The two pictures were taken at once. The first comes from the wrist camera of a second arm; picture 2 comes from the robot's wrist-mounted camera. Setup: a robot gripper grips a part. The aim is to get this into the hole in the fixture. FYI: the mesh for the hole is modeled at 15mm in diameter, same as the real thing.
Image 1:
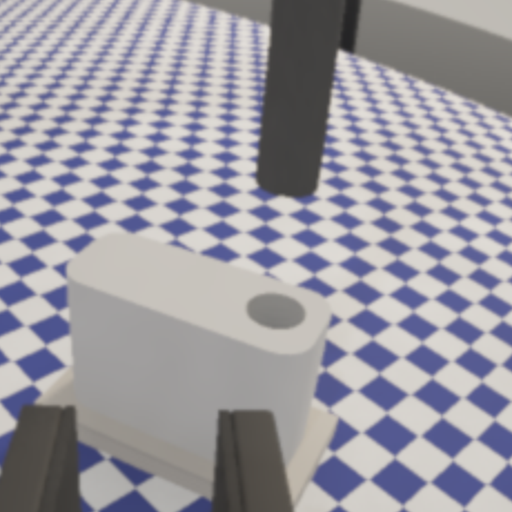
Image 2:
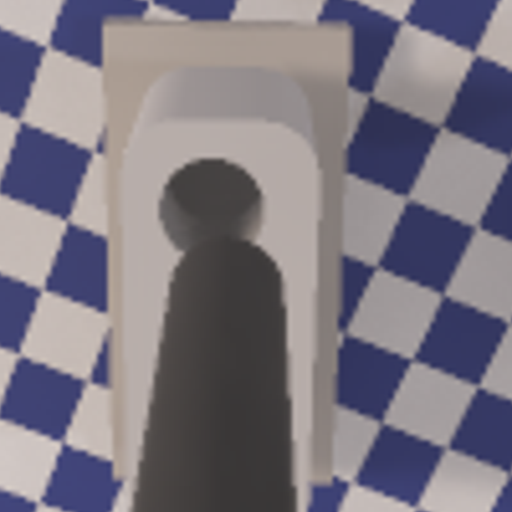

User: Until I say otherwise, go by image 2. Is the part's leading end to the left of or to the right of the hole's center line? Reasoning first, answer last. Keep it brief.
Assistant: Leading end at (227, 293), hole at (211, 210)
Gap along the axis ≈ 36.0 mm
Pushed straight in, it lands at (231, 217)
Its miss has a component of 19.3 px to the right
Scale that way ≈ 7.04 px/mm
Offset = 19.3 / 7.04 = 2.7 mm
Answer: right
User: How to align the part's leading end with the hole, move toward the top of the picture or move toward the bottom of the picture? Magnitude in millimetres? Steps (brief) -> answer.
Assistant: Leading end at (227, 293), hole at (211, 210)
Gap along the axis ≈ 36.0 mm
Pushed straight in, it lands at (231, 217)
Its miss has a component of 6.7 px toward the bottom of the picture
Scale that way ≈ 6.95 px/mm
Offset = 6.7 / 6.95 = 1.0 mm
Answer: up, 1.0 mm
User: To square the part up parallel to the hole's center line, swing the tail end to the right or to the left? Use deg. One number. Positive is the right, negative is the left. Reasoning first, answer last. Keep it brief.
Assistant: Leading end at (227, 293)
50 mm back along its center line: (217, 455)
If it were straight, that would be at (217, 455)
The difference has a component of 0.0 px to the right
At about 10.85 px/mm, that's 0.0 / 10.85 = 0.0 mm
Its tail end leans asin(0.0 / 50) = 0° that way
Answer: 0
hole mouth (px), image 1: (275, 310)
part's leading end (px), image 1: (286, 182)
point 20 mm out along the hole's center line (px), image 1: (286, 241)
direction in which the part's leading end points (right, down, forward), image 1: [-0.04, 0.80, 0.60]
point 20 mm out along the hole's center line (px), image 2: (207, 249)
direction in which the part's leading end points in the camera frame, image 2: [0.00, -0.43, 0.90]
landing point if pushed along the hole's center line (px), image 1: (268, 315)
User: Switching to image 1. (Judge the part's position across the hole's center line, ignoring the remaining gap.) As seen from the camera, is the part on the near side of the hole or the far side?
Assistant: near
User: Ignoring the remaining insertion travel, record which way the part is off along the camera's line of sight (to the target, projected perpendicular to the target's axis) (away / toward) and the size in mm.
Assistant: Toward, 2.4 mm
